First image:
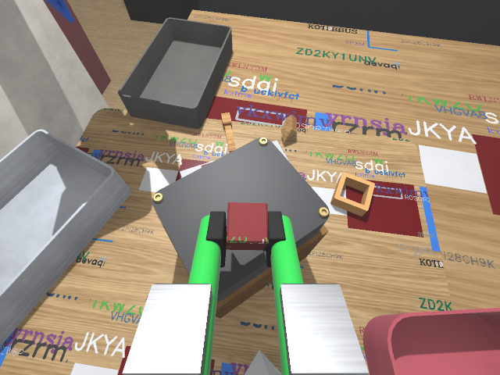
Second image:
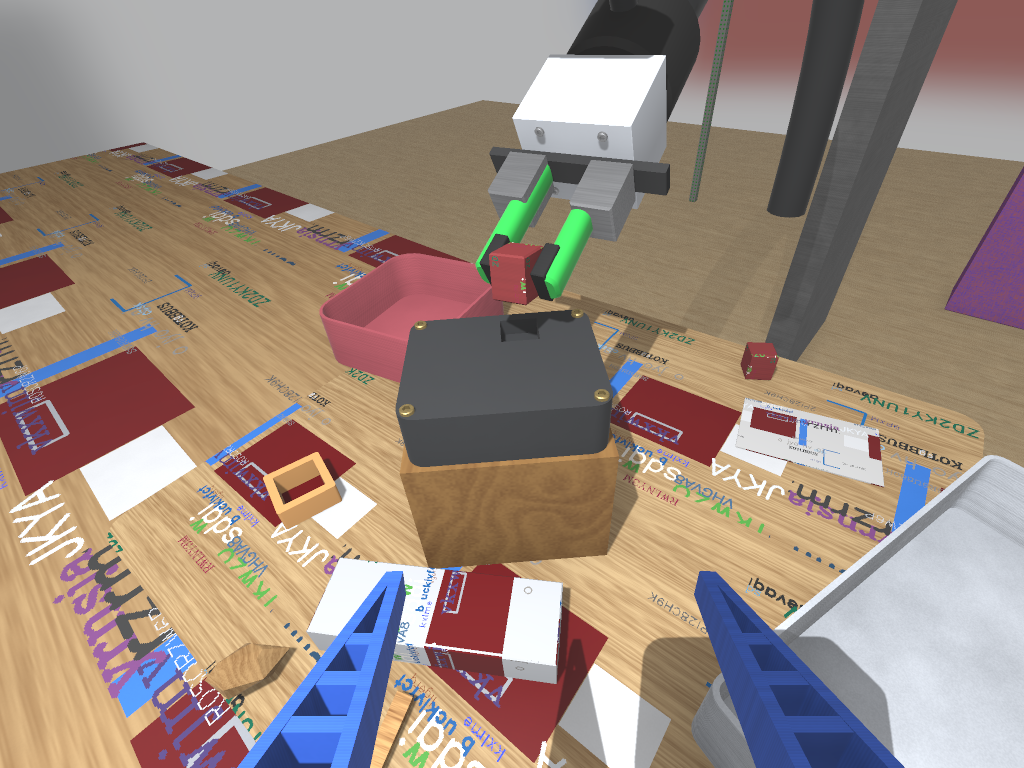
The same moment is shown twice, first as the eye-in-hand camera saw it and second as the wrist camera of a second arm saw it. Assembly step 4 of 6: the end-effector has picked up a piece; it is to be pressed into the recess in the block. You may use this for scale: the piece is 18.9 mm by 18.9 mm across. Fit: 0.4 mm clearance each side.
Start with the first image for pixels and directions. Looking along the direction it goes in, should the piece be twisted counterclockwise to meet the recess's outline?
Yes.

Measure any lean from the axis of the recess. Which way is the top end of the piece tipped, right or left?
It's tipped right.

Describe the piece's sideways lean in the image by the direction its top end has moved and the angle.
Right, 4°

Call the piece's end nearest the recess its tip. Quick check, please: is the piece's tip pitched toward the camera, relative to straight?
No

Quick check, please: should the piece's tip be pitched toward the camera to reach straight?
Yes

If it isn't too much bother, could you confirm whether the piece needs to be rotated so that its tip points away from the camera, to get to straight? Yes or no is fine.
No

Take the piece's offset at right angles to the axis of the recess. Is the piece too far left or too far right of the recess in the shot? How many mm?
Left, 1 mm

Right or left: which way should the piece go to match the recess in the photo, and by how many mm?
Right, 1 mm
